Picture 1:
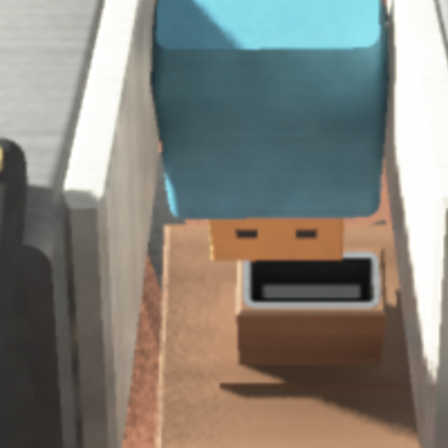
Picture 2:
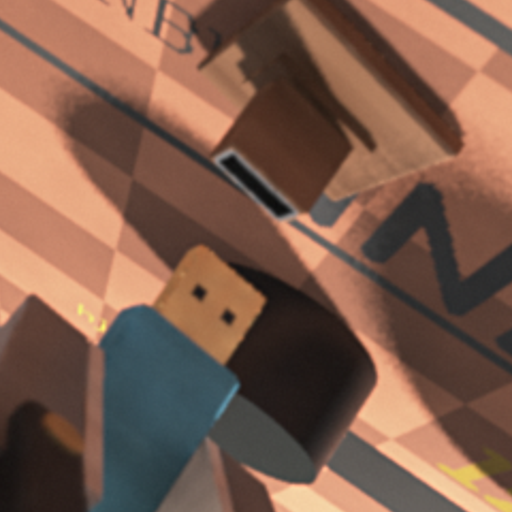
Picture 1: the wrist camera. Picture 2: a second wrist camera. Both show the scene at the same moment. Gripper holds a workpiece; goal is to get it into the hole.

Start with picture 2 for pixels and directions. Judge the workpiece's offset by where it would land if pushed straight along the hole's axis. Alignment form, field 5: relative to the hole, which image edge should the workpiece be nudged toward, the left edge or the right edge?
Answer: Left edge

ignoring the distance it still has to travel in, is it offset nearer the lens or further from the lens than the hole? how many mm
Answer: nearer the lens, 1 mm
